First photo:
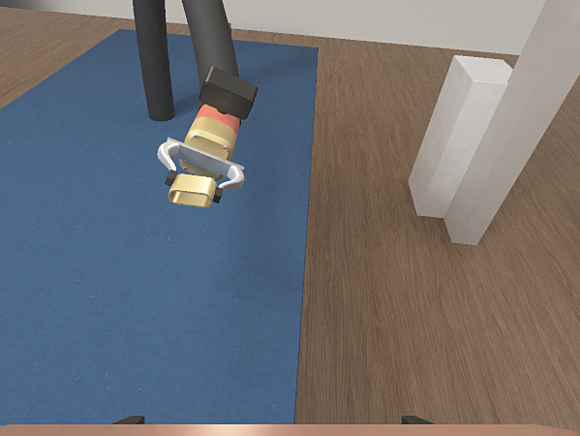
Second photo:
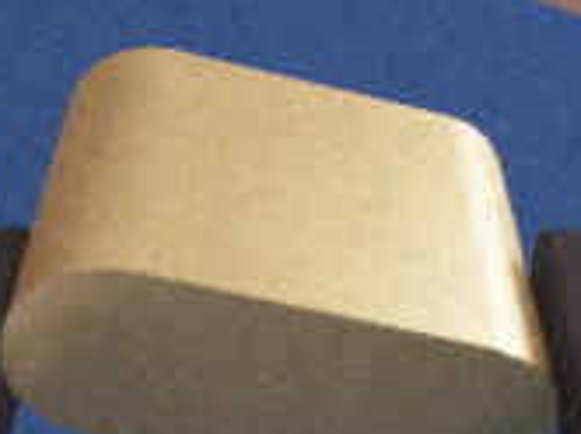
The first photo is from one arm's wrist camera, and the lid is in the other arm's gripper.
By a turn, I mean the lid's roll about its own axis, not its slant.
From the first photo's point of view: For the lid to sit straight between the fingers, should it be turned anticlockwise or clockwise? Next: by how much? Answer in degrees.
16° clockwise
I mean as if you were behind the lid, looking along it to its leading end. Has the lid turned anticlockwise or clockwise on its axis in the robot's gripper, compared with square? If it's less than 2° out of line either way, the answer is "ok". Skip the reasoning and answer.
Clockwise
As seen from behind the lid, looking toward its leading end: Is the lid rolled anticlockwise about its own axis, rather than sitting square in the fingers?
No
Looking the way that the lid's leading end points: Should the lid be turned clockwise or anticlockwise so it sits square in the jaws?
Anticlockwise
